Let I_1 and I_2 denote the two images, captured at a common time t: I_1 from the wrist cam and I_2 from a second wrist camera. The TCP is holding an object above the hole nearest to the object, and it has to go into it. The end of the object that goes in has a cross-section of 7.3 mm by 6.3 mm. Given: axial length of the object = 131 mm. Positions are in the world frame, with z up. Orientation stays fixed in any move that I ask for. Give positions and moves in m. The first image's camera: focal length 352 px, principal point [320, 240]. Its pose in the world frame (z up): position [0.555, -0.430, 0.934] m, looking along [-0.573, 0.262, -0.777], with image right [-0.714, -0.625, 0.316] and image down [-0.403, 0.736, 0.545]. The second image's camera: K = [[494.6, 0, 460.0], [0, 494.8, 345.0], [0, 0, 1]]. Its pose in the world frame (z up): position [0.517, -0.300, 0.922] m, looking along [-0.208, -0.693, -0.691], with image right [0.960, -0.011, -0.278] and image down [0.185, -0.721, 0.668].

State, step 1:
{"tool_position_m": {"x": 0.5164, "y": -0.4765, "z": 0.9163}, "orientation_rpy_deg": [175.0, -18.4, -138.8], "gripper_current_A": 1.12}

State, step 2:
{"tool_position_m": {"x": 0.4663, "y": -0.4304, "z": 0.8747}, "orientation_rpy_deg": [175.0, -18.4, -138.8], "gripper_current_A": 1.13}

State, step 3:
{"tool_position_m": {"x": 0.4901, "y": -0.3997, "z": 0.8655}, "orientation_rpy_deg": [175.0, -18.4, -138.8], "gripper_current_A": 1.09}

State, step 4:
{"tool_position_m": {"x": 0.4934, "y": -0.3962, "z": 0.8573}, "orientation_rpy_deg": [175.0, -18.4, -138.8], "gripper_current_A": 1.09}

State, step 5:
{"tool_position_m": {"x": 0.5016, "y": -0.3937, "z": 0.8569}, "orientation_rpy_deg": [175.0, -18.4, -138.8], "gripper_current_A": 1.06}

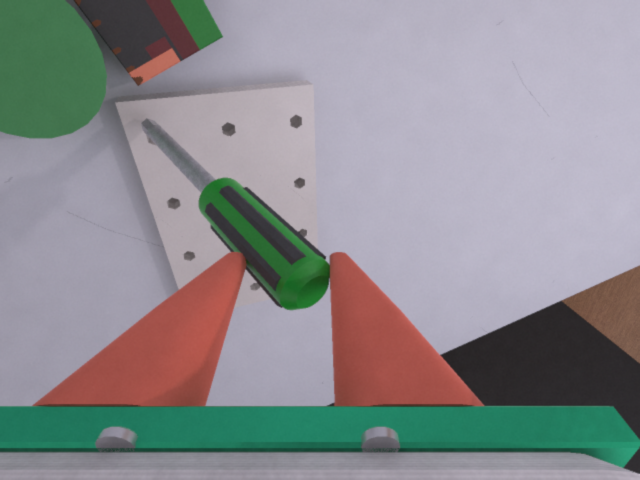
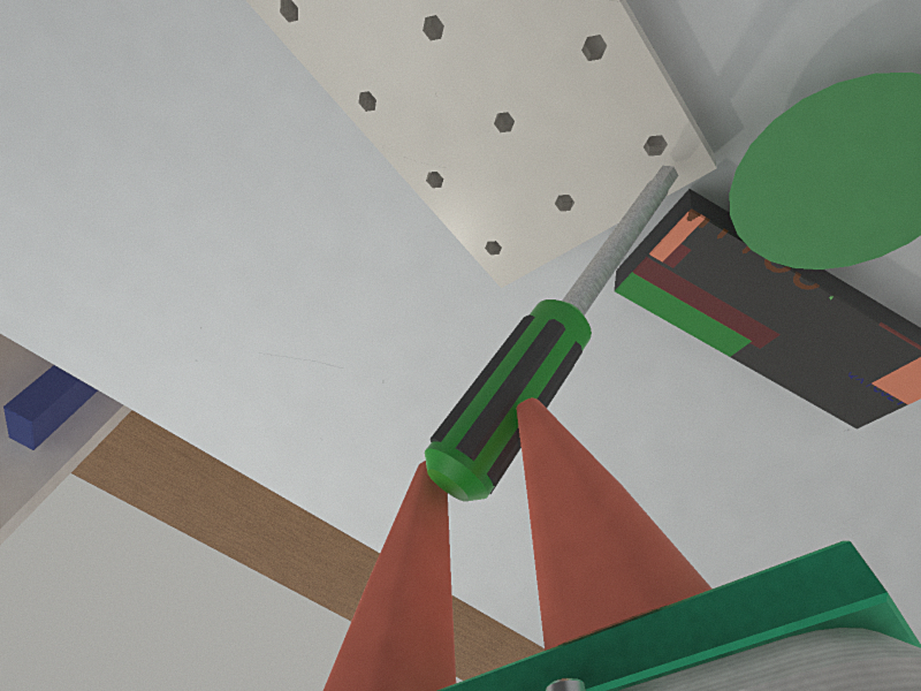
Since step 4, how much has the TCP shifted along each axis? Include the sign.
{"x": 0.0082, "y": 0.0025, "z": -0.0004}
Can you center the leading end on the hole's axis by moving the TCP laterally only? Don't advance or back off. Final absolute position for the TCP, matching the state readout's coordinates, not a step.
{"x": 0.4958, "y": -0.3874, "z": 0.8569}
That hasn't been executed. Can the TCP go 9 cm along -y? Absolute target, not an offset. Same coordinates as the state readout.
{"x": 0.5016, "y": -0.4837, "z": 0.8569}
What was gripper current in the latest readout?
1.06 A
